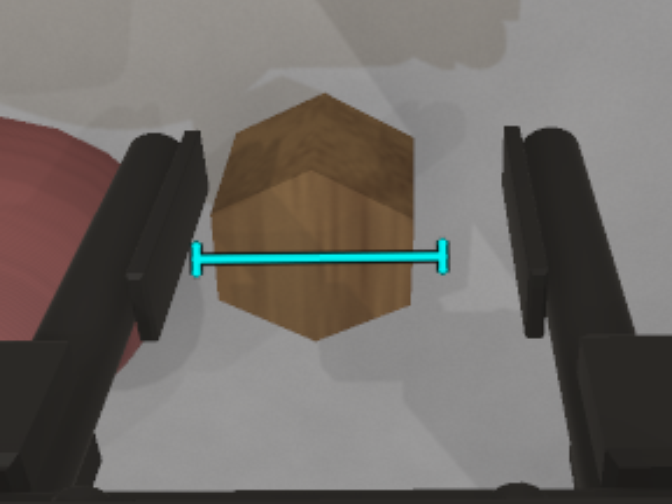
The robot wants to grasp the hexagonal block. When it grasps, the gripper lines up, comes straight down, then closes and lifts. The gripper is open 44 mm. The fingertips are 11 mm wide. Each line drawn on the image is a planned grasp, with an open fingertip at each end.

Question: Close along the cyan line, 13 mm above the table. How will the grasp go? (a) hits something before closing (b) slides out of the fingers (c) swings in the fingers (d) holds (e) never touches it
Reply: d
